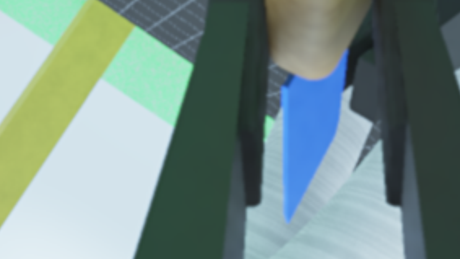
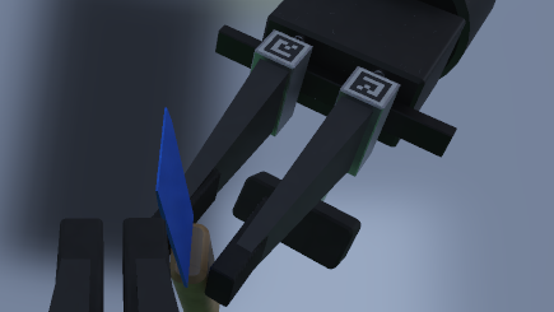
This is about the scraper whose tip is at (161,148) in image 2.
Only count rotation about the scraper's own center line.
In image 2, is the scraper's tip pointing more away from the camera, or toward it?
Toward

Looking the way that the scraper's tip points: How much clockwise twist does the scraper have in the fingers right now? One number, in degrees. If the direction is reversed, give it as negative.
+28
